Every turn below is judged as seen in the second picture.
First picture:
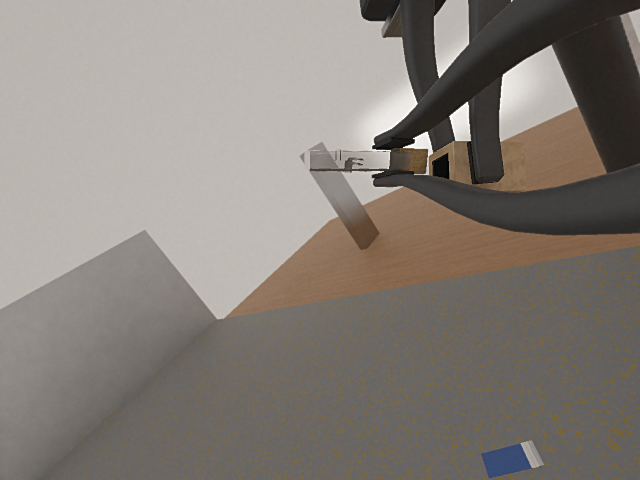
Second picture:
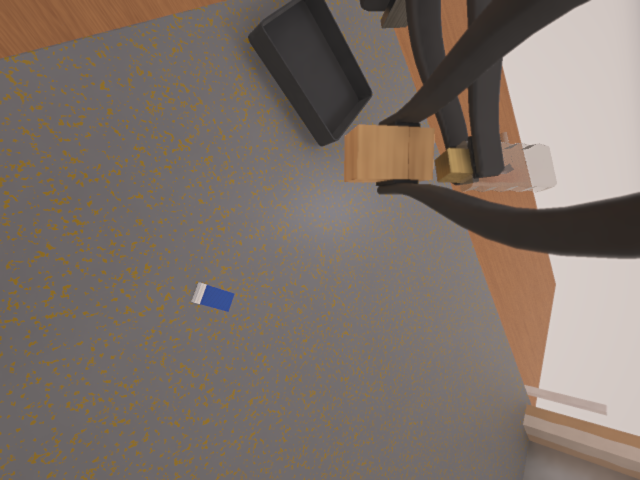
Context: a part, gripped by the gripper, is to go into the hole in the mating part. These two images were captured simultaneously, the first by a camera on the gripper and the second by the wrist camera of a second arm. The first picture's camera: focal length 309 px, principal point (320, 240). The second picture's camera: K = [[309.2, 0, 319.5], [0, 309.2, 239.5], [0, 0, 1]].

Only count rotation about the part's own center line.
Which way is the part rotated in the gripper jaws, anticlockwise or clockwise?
Anticlockwise

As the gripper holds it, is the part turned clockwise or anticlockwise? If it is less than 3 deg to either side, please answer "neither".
Anticlockwise
